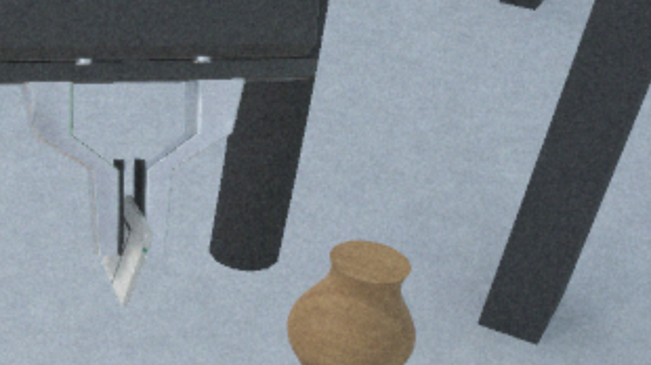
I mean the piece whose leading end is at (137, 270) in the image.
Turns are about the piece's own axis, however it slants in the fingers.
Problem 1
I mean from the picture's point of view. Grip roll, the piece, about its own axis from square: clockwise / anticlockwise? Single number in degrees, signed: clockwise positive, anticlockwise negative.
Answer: 14.0
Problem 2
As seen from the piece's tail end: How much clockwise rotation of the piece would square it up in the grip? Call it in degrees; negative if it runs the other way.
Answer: 14.0
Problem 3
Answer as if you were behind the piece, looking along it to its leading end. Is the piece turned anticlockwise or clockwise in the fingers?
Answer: anticlockwise
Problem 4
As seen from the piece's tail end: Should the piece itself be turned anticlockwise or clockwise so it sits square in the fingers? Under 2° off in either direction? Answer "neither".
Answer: clockwise
